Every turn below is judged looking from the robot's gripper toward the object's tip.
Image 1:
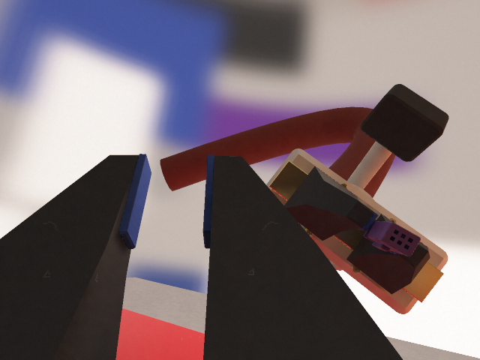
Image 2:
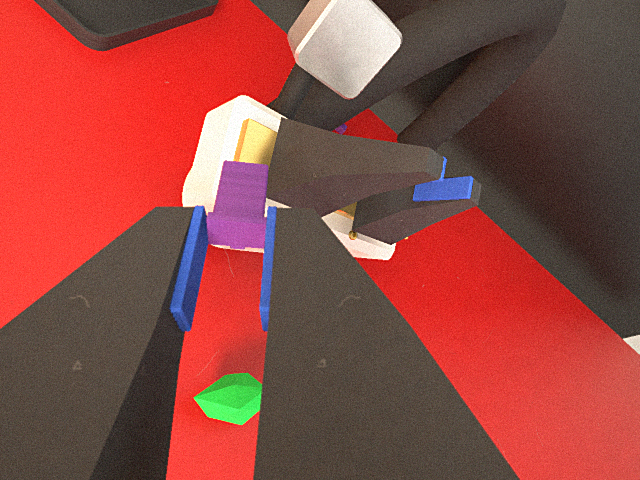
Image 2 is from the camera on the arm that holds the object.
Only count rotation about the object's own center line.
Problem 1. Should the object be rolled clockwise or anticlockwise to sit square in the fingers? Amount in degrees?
7° anticlockwise
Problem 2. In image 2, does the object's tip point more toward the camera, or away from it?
away
